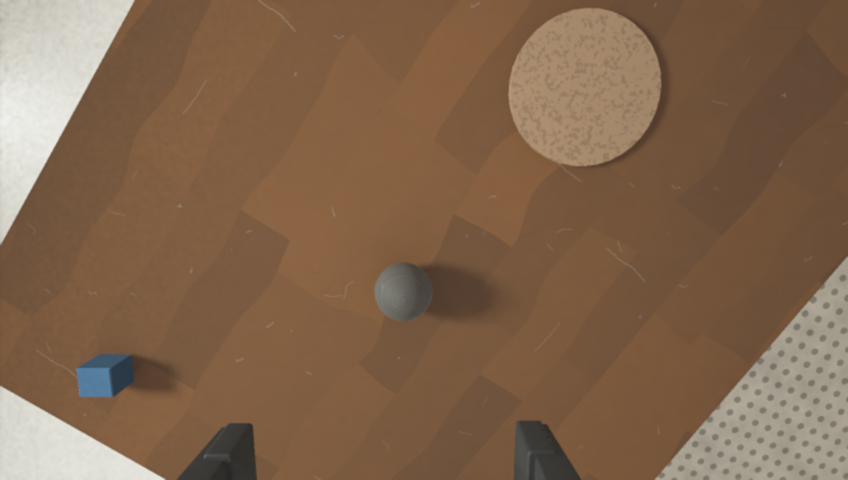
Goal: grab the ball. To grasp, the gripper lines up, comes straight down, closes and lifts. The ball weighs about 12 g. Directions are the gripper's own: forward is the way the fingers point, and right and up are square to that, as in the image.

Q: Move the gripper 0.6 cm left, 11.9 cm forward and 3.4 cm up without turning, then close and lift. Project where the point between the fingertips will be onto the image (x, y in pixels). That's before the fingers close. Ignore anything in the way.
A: (389, 261)

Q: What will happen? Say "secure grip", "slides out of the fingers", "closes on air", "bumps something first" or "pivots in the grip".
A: slides out of the fingers
